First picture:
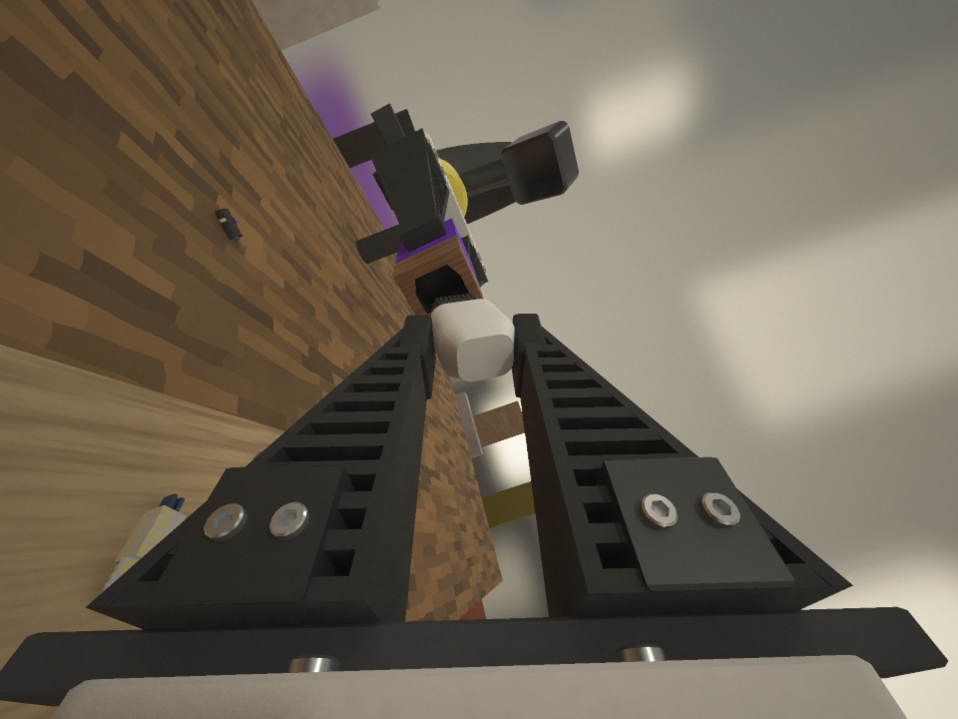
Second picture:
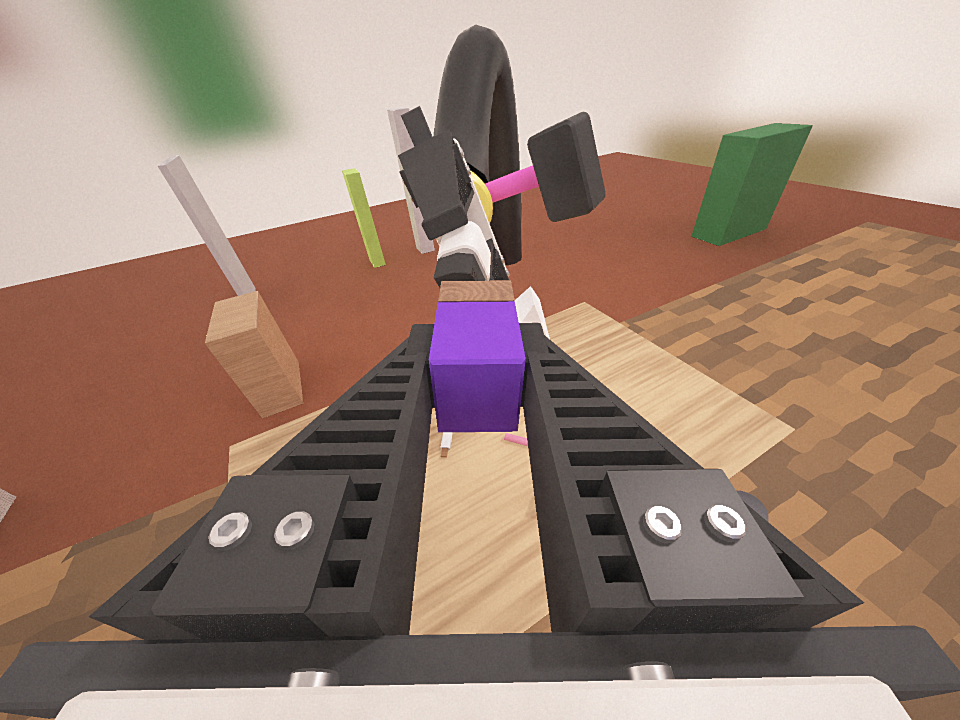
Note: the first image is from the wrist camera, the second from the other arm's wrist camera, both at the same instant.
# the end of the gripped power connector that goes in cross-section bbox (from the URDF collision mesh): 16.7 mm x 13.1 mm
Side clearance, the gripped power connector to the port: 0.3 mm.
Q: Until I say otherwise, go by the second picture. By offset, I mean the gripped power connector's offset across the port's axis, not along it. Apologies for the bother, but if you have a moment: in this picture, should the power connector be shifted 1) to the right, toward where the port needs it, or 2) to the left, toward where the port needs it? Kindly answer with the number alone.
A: 1
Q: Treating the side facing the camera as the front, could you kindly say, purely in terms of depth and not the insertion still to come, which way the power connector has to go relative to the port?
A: Toward the back
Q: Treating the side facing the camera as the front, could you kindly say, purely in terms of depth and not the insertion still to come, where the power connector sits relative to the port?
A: In front of it
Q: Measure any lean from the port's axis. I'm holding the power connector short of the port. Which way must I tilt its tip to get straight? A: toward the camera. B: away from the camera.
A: A
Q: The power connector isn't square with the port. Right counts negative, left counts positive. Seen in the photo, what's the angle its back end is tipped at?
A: -3.5°
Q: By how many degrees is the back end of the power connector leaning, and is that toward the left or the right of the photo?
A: 3.5°, toward the right.
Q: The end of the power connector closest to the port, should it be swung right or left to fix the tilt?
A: It should be swung right.
